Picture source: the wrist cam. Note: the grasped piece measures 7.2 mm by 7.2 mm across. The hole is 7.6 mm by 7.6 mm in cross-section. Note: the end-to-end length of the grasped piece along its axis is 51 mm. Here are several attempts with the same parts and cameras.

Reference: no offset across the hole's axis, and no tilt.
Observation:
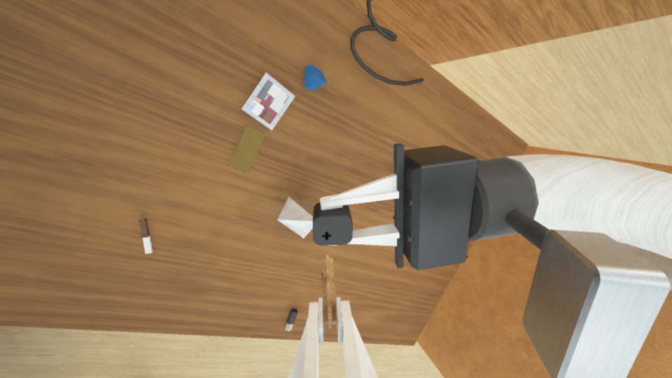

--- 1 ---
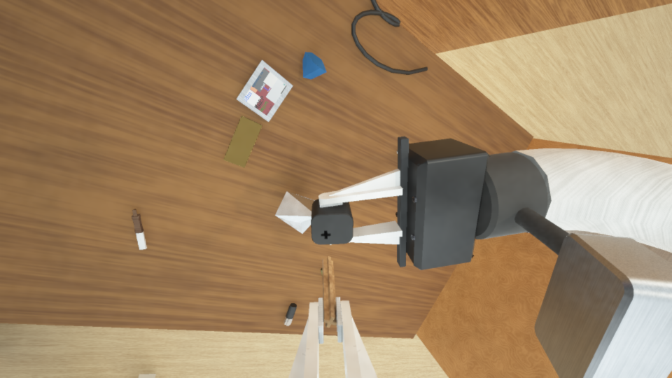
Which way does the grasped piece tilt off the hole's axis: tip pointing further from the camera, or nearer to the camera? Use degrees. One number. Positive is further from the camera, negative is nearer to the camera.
4

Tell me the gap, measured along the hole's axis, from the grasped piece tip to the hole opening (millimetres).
21.2 mm

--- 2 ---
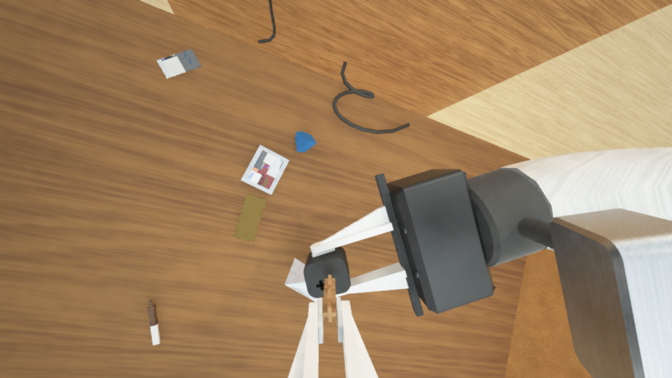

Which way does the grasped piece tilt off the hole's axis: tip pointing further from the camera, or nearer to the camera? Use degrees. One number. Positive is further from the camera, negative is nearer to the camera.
7

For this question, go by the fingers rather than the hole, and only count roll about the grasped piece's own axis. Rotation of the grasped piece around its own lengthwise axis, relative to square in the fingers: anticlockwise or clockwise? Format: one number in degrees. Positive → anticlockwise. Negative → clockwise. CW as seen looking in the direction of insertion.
1

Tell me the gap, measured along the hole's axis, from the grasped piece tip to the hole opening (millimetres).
3.9 mm

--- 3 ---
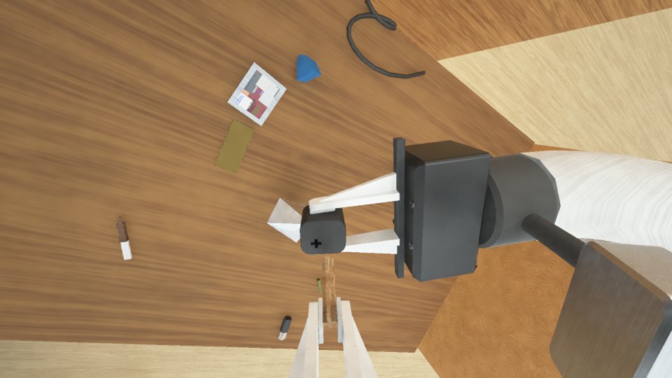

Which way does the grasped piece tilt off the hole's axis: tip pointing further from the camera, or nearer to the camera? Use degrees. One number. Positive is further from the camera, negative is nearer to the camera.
0

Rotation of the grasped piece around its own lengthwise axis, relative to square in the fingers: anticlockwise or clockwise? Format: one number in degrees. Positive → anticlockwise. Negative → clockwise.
10

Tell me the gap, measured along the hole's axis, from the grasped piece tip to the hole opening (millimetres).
6.3 mm

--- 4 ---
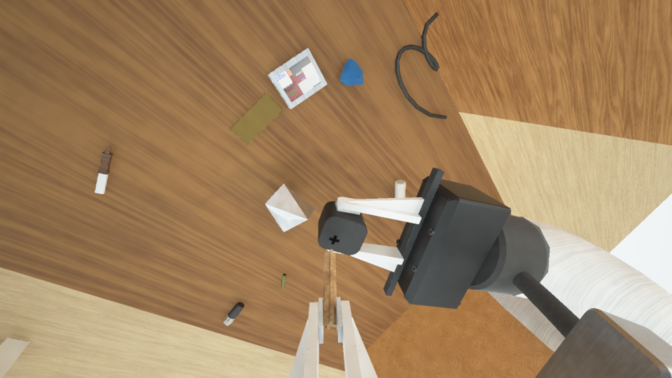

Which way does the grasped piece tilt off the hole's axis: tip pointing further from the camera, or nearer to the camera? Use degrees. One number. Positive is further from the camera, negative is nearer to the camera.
-8

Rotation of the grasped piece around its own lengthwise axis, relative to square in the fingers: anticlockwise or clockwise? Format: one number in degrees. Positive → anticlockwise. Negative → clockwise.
-20

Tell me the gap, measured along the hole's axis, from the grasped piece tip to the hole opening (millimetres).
8.8 mm

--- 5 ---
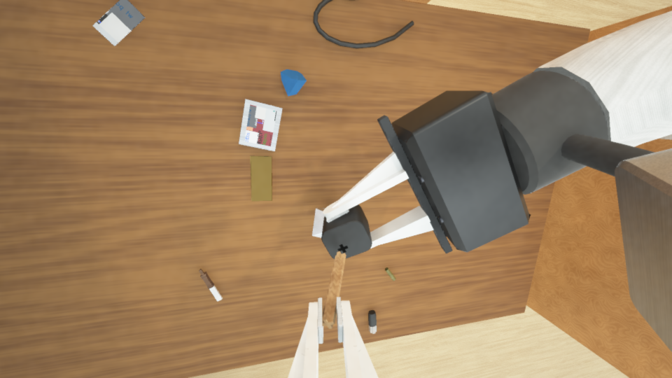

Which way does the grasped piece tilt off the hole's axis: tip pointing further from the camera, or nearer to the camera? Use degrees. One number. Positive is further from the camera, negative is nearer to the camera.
-3

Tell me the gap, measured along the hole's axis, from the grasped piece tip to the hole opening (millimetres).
6.5 mm

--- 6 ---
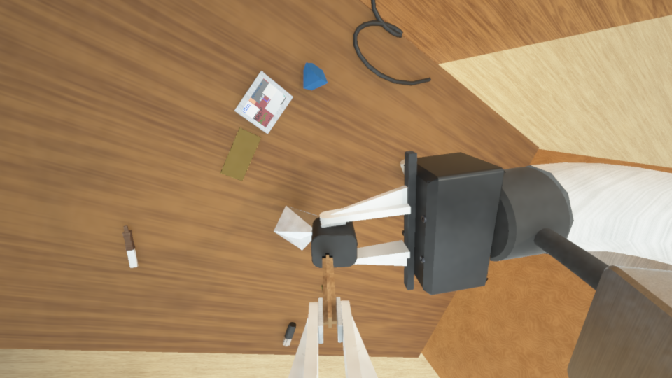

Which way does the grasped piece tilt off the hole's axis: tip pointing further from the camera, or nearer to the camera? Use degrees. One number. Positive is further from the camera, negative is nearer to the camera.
0

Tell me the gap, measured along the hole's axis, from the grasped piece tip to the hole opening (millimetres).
1.6 mm
